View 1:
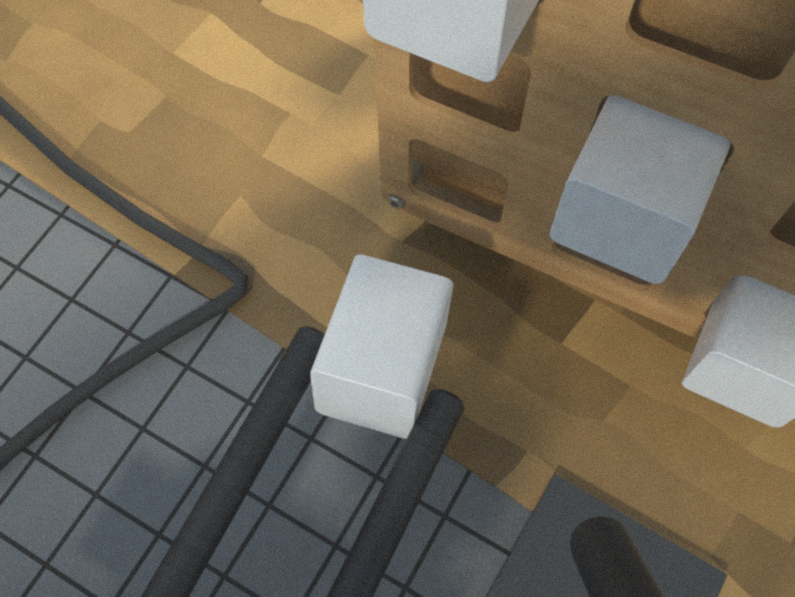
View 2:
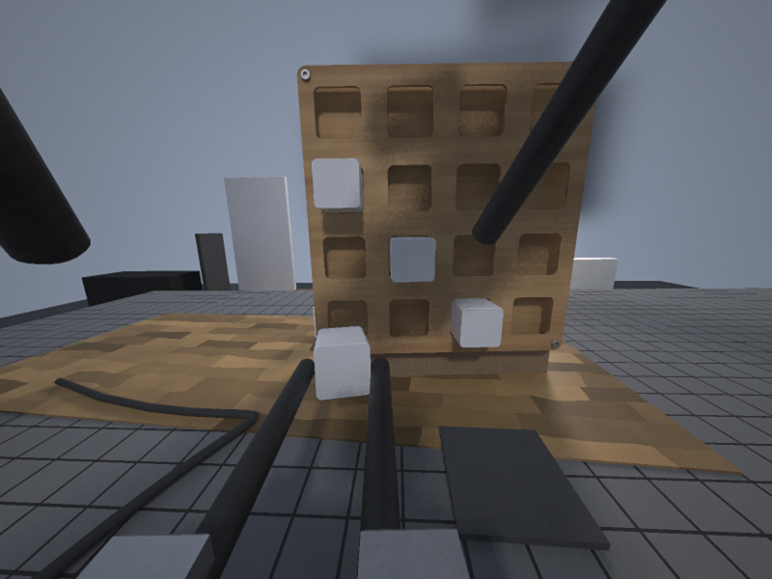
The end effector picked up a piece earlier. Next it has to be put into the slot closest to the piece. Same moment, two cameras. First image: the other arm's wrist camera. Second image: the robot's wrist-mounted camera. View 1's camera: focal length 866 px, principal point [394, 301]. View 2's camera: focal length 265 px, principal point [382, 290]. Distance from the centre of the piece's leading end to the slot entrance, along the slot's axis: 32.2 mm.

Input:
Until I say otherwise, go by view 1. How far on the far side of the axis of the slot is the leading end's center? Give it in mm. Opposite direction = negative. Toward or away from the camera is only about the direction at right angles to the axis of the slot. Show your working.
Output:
View 1: leading end at [402, 291], slot at [455, 185]
View 2: leading end at [341, 348], slot at [347, 319]
Let g be the gap along the axis, d the offset away from view 1's camera, and s the offset to the right in view 1
s ≈ 1.2 mm
In view 1 it looks 31.8 mm out along the axis: 0.87 g + 0.49 d = 31.8
In view 2 it looks 17.8 mm out along the axis: 0.34 g + 0.93 d - 0.16 s = 17.8
Solving: g = 32.3 mm, d = 7.5 mm
=> +7.5
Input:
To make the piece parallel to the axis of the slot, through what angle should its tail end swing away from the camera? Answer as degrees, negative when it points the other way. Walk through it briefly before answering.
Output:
If it were straight, the piece would be seen about 68° from end-on
It's seen about 60° from end-on
Its tail end leans 68 - 60 = 8° toward the camera, so its leading end points away from the camera
=> +8
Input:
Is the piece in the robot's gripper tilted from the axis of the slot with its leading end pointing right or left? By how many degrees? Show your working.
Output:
Leading end at [402, 291]
30 mm back along its center line: [368, 389]
If it were straight, that would be at [350, 386]
The difference has a component of 17.2 px right
At about 3.91 px/mm, that's 17.2 / 3.91 = 4.4 mm
Its tail end leans asin(4.4 / 30) = 8° that way, so its leading end points left
=> left, 8°
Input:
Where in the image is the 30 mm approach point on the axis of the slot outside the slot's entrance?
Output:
[407, 273]
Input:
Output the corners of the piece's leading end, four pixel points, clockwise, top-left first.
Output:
[354, 251], [454, 278], [445, 328], [355, 303]
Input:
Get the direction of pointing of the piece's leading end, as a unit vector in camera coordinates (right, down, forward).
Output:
[0.29, -0.83, 0.49]
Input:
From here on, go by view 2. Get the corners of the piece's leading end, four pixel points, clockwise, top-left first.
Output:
[317, 328], [362, 325], [363, 367], [320, 371]
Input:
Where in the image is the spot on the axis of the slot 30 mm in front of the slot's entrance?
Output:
[341, 335]
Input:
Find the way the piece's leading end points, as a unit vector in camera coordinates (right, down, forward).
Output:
[-0.18, -0.10, 0.98]
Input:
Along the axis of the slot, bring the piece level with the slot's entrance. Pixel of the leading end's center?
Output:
[347, 329]
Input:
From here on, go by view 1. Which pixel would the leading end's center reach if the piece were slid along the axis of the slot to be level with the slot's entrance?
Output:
[452, 199]
